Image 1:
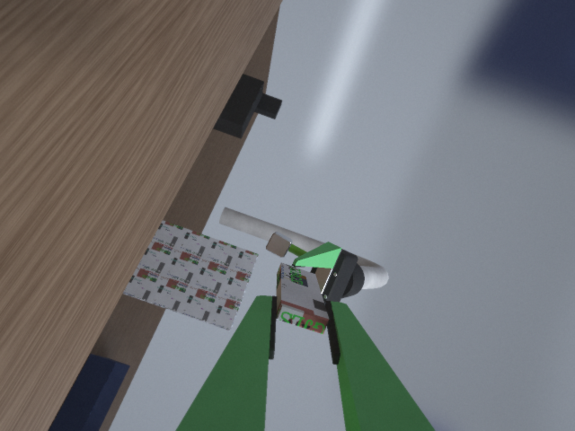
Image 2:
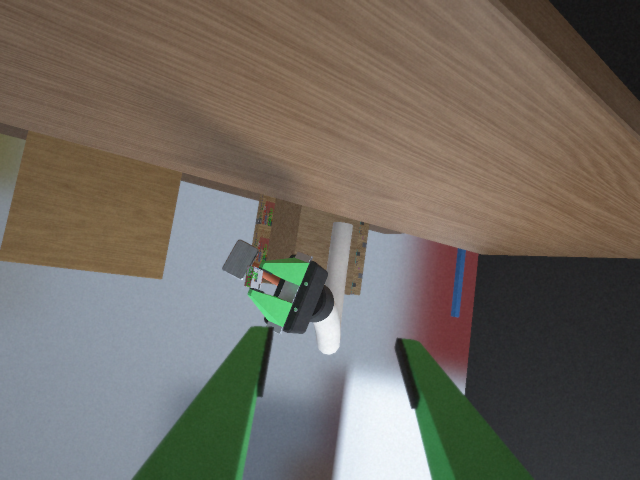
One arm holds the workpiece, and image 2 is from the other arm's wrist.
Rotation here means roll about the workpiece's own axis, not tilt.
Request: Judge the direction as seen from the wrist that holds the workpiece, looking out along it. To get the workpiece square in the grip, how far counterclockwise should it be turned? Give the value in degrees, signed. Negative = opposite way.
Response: +13.8
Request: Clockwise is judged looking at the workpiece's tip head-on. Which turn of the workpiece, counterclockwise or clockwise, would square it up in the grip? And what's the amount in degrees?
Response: clockwise, 13.8°
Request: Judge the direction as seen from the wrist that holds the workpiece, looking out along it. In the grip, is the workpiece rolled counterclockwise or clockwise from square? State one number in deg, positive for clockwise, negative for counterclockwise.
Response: +13.8
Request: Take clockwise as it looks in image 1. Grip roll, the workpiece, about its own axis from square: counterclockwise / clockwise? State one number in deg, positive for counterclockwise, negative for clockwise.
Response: -13.8
